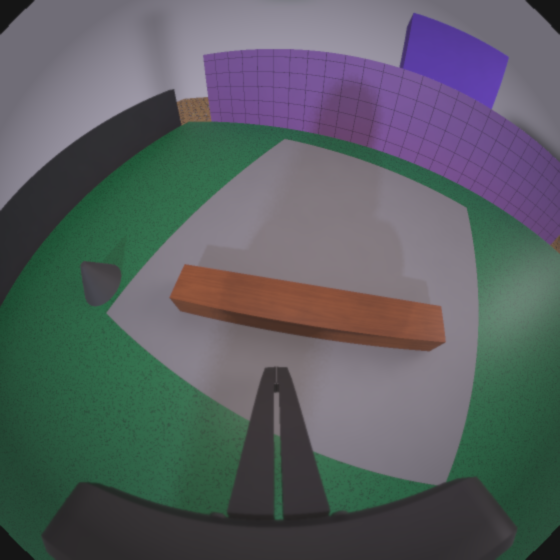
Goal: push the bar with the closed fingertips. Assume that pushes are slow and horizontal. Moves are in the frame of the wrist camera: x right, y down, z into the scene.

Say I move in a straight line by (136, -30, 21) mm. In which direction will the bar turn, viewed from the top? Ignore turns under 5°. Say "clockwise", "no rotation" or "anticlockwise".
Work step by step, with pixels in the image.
The push goes from (276, 370) to (424, 320).
In the image, it goes mostly right.
The center of mass is at (313, 312).
The push's line passes below the center of mass.
Pushing right, below the center of mass, turns it counterclockwise.
Answer: anticlockwise
